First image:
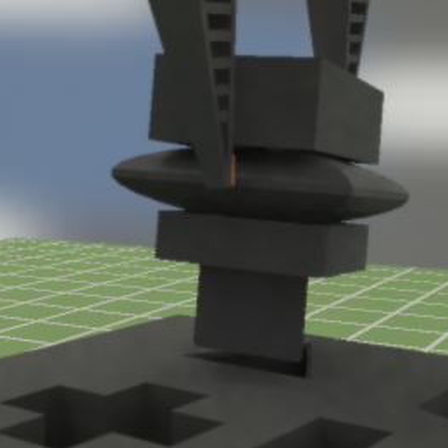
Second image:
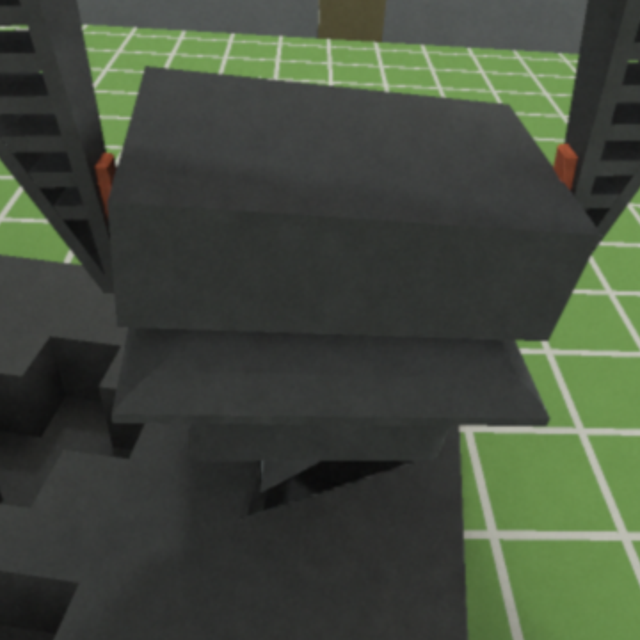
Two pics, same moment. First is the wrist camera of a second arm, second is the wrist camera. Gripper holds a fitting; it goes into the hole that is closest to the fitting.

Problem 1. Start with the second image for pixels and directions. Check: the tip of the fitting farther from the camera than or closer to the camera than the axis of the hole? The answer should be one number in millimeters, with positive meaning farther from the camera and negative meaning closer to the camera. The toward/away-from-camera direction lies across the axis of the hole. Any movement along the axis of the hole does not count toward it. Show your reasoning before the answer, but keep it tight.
The second image: leading end at (296, 436), hole at (311, 448)
The first image: leading end at (257, 350), hole at (266, 358)
Let g be the gap along the axis, d the offset away from the second image's camera, and s the offset to the right in the second image
s ≈ -3.1 mm
In the second image it looks 2.2 mm out along the axis: 0.62 g + 0.78 d + 0.01 s = 2.2
In the first image it looks 1.8 mm out along the axis: 0.97 g + 0.1 d + 0.21 s = 1.8
Solving: g = 2.4 mm, d = 0.9 mm
So: 0.9

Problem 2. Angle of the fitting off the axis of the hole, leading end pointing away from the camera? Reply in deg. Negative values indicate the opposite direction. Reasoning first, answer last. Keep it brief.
Leading end at (296, 436)
50 mm back along its center line: (335, 229)
If it were straight, that would be at (306, 220)
The difference has a component of 6.2 px closer to the camera
At about 3.56 px/mm, that's 6.2 / 3.56 = 1.7 mm
Its top leans asin(1.7 / 50) = 2° that way, so its leading end points farther from the camera
So: 2

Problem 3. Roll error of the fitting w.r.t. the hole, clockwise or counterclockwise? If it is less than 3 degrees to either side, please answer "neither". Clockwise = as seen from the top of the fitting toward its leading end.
Counterclockwise

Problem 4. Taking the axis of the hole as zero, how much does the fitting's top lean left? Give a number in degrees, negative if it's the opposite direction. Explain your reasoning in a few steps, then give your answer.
Leading end at (296, 436)
50 mm back along its center line: (335, 229)
If it were straight, that would be at (306, 220)
The difference has a component of 29.5 px right
At about 6.65 px/mm, that's 29.5 / 6.65 = 4.4 mm
Its top leans asin(4.4 / 50) = 5° that way, so its leading end points left
So: -5

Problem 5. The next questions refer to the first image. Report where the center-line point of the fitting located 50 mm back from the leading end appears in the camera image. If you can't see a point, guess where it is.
(274, 136)

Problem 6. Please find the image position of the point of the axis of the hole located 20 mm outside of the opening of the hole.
(267, 273)

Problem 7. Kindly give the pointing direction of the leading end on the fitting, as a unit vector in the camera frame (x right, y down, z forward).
[-0.08, 1.00, -0.01]

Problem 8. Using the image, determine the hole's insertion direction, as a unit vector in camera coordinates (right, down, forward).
[-0.01, 1.00, 0.05]

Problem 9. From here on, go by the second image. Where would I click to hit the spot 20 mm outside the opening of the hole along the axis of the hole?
(316, 377)

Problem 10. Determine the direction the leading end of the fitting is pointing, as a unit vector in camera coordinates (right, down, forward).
[-0.16, 0.76, 0.63]

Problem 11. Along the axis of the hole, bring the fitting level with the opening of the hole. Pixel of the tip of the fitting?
(296, 443)

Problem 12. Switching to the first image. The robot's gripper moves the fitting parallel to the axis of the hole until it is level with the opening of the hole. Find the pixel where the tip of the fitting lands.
(257, 360)

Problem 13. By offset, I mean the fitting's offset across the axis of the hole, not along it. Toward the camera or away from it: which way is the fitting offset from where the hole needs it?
Toward

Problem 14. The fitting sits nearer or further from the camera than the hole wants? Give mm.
Nearer, 2.4 mm.
